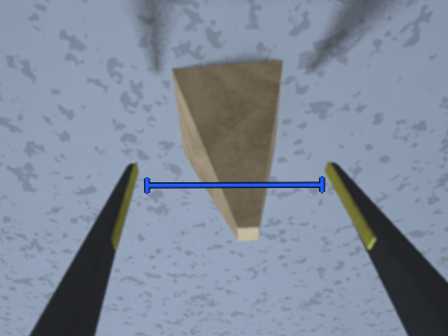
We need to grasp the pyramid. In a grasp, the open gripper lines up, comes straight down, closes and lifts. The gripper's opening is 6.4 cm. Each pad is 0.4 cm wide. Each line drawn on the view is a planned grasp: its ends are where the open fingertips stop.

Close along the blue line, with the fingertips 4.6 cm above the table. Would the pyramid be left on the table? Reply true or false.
false
